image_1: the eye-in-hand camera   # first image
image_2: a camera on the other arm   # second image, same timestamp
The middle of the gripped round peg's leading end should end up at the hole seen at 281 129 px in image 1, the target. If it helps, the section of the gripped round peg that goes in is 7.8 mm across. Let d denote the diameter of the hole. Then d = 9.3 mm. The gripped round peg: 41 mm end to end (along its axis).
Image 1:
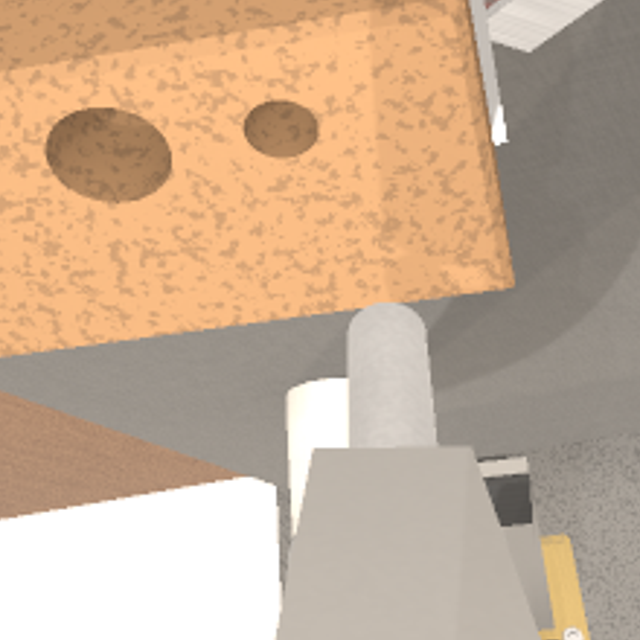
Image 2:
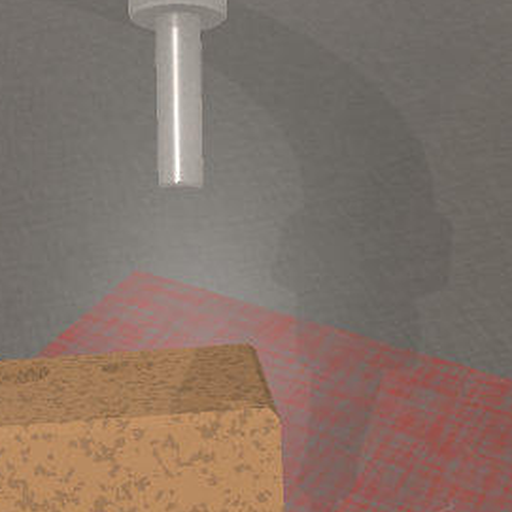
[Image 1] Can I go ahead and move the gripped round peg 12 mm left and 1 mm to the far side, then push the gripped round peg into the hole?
No. Tilt the gripped round peg's back end 14 degrees to the far side, pivoting on its tip. Then make that move, and guide it straight in.
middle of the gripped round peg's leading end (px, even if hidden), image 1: (386, 331)
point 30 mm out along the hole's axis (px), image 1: (265, 319)
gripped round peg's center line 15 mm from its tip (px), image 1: (391, 433)
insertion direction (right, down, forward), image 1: [0.01, -0.57, 0.82]
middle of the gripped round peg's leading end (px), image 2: (180, 188)
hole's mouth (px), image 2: (127, 367)
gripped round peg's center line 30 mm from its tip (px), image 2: (177, 15)
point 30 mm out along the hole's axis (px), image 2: (113, 202)
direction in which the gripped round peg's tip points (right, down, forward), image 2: [0.01, 1.00, 0.04]
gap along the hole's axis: 32 mm
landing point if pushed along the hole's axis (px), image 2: (193, 365)
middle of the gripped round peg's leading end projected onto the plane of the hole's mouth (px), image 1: (381, 127)
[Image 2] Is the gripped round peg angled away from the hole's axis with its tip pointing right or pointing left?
left
